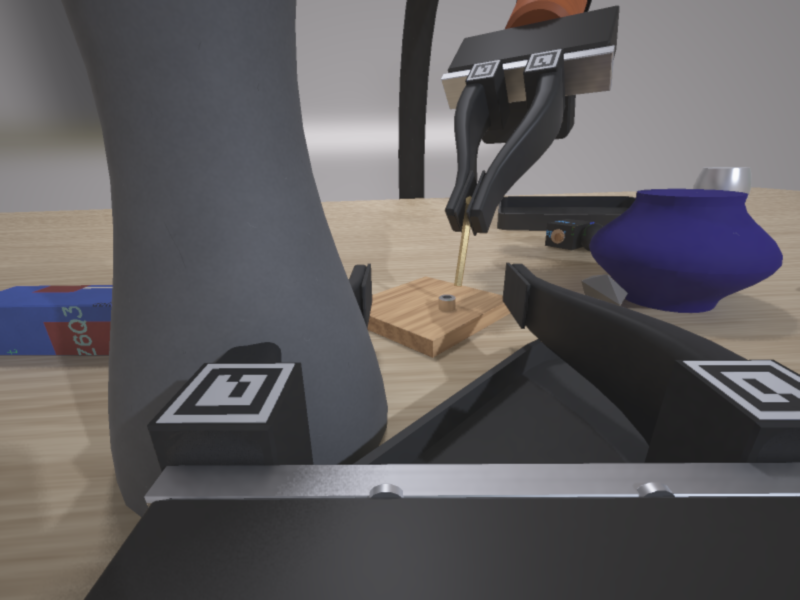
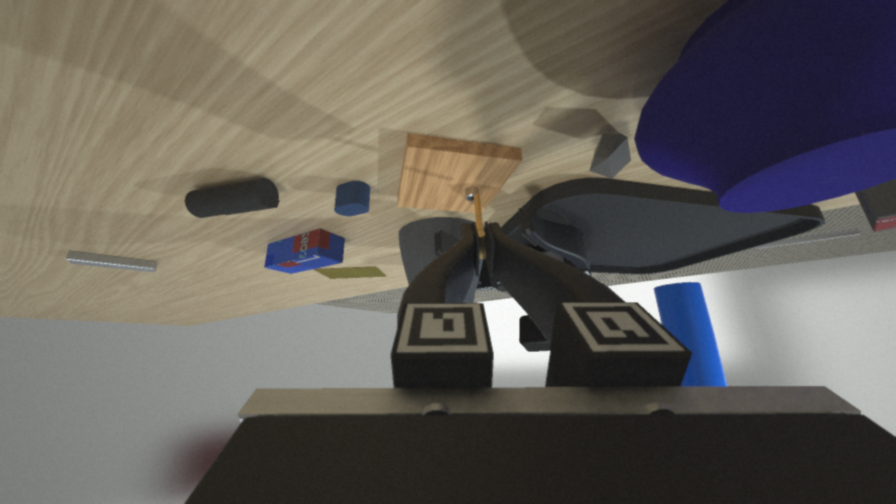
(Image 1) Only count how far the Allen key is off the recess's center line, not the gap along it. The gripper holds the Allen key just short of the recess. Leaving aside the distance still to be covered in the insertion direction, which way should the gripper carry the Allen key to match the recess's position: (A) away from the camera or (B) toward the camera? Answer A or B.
B
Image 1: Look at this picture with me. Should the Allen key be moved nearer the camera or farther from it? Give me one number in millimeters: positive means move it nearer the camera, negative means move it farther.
+6.8 mm
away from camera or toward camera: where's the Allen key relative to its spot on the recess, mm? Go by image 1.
away from camera, 6.8 mm
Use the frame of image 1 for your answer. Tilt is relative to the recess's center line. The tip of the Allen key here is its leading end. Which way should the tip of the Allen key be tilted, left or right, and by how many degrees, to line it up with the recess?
Right, 7 degrees
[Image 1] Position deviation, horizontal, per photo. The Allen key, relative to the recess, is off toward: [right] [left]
Right
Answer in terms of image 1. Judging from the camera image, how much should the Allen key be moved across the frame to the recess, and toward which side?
4.9 mm toward the left
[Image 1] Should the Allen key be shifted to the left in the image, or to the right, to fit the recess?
It should be shifted to the left.
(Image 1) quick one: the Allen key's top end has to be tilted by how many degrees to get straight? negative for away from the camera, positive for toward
+19°
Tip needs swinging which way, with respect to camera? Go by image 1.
Away from the camera.
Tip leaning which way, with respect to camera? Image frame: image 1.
Toward the camera.
